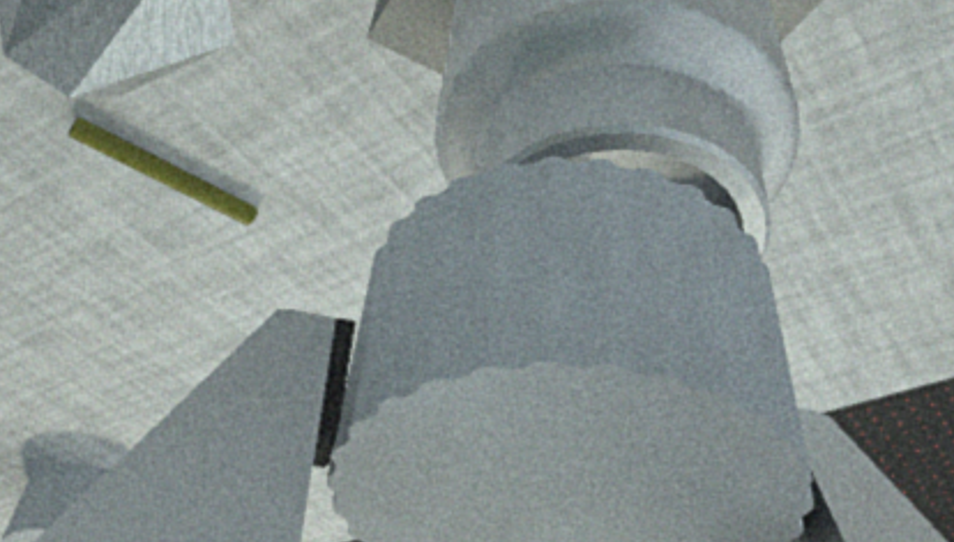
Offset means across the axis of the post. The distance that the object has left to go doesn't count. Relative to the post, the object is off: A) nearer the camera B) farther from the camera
A
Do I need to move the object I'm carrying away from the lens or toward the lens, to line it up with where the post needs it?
I need to move it away from the lens.
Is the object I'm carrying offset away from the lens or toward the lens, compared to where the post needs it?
It's offset toward the lens.
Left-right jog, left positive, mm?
-7 mm
